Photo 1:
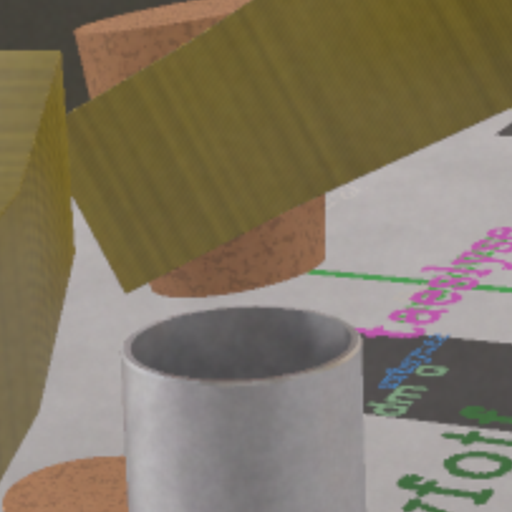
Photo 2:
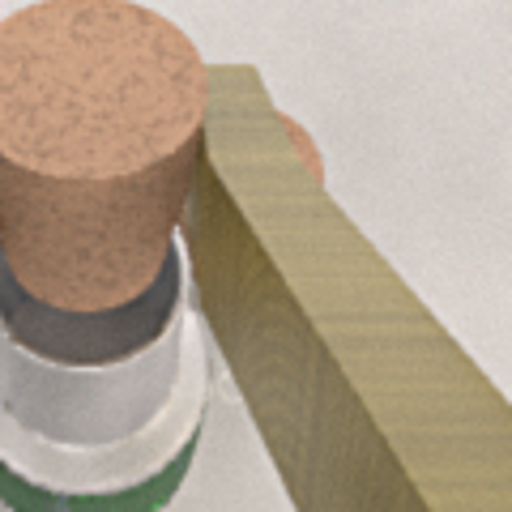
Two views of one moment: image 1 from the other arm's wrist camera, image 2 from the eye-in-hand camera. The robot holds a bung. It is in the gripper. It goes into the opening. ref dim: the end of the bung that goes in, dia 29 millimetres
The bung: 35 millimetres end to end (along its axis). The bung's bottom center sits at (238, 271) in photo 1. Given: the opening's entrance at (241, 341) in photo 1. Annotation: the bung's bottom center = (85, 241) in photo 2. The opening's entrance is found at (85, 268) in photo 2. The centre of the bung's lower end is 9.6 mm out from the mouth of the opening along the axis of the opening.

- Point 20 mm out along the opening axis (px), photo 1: (235, 194)
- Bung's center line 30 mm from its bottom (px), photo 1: (198, 48)
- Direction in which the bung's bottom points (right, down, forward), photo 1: [0.17, 0.98, 0.10]
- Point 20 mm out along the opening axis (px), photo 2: (85, 208)
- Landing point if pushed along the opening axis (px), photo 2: (85, 268)
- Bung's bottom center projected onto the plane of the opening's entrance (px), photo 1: (241, 341)
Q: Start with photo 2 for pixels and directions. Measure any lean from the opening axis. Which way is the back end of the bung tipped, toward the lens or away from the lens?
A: Away from the lens
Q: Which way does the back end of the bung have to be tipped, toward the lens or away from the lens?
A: Toward the lens
